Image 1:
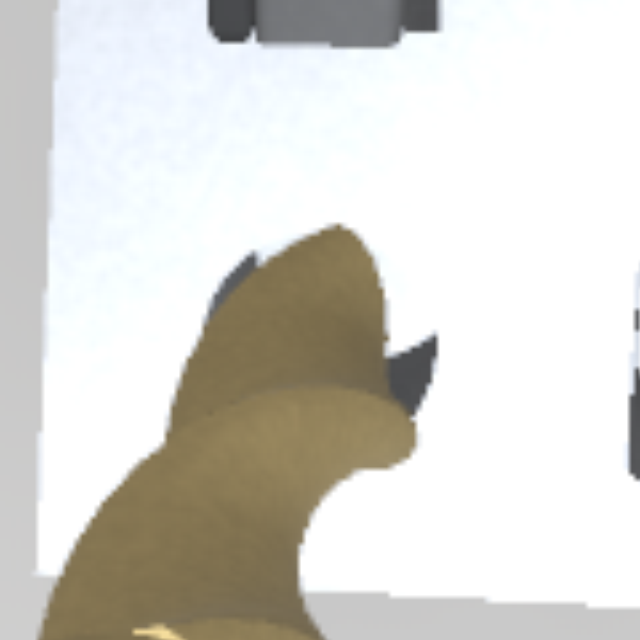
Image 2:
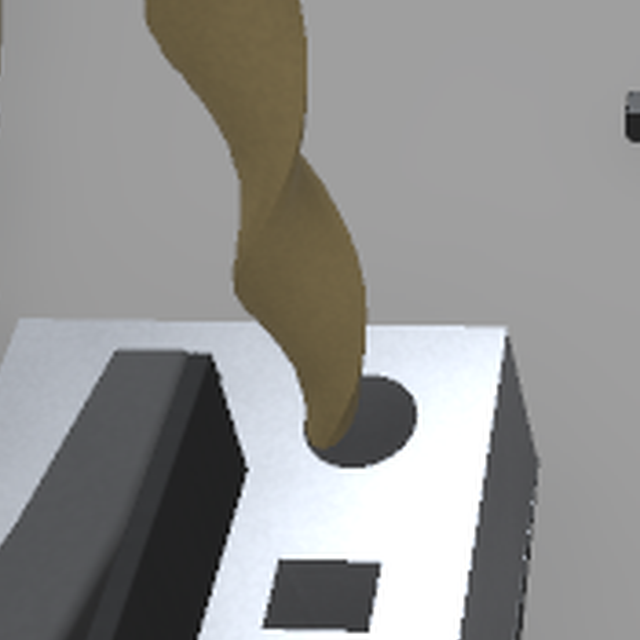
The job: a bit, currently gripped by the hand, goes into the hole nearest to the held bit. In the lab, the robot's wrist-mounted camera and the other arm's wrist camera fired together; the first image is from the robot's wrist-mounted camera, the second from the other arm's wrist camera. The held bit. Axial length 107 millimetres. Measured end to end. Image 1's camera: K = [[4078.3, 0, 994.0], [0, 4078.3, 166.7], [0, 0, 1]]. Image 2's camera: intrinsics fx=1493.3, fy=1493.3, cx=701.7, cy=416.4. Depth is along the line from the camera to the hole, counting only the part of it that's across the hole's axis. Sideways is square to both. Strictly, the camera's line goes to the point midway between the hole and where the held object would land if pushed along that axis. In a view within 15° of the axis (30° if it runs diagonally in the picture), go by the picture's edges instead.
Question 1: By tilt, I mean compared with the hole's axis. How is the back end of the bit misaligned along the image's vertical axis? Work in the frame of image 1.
Tilted down
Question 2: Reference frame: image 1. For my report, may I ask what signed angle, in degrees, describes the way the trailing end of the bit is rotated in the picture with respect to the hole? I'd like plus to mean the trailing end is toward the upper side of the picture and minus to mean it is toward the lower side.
-4.9°
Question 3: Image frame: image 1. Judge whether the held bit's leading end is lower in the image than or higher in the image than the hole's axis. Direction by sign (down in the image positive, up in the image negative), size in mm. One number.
-1.9
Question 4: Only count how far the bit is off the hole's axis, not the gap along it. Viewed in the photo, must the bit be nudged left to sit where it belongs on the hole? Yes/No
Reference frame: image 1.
Yes
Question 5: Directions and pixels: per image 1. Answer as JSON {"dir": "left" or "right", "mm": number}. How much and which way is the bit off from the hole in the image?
{"dir": "right", "mm": 1.5}
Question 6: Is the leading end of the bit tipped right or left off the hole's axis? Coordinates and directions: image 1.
Right
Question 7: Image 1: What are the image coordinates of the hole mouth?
(319, 347)
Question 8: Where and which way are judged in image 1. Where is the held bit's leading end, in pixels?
(336, 335)
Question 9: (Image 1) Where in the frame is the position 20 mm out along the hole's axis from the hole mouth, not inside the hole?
(279, 431)
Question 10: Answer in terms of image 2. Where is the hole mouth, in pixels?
(360, 420)
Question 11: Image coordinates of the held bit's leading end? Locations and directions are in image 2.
(332, 404)
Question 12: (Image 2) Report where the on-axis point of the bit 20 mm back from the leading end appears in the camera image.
(295, 270)
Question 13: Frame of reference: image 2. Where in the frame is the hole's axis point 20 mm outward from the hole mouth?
(316, 307)
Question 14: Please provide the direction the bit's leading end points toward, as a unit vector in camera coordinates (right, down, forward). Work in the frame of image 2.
[-0.01, 0.64, 0.77]
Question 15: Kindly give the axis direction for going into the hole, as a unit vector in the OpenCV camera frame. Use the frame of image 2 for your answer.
[0.03, 0.57, 0.82]
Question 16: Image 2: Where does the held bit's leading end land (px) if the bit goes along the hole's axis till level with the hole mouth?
(345, 435)
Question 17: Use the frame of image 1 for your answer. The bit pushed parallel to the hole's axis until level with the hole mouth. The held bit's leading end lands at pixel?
(346, 313)
